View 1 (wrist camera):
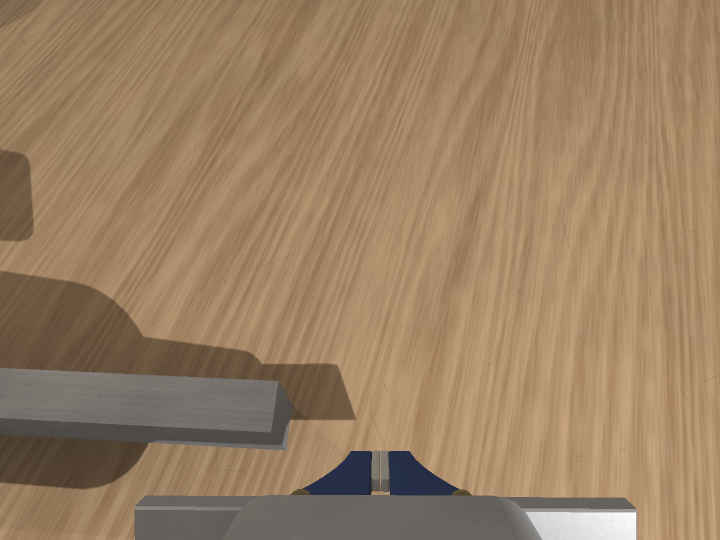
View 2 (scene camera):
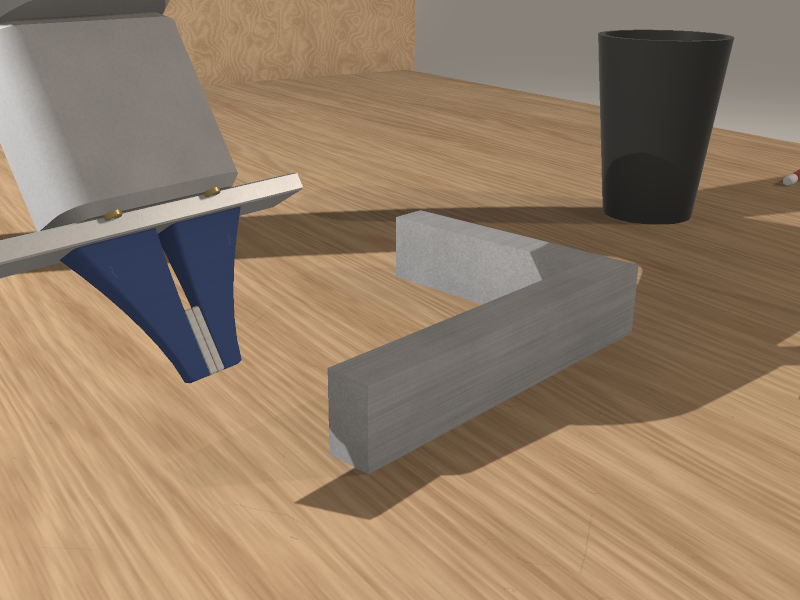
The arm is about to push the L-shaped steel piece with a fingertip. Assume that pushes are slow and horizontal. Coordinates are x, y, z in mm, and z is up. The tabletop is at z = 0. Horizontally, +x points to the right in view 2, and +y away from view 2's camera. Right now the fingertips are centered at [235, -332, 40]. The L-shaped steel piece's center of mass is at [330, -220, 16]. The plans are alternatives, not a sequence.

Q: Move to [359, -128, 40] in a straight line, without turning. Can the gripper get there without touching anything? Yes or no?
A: Yes

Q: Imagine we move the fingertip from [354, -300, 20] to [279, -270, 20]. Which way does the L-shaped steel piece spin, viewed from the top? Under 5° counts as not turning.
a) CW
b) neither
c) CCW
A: a

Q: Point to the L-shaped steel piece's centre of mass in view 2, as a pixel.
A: [497, 311]

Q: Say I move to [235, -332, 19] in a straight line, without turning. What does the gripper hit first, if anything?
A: Nothing

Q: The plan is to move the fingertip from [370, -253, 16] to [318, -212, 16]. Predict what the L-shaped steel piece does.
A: It slides along with almost no turn.
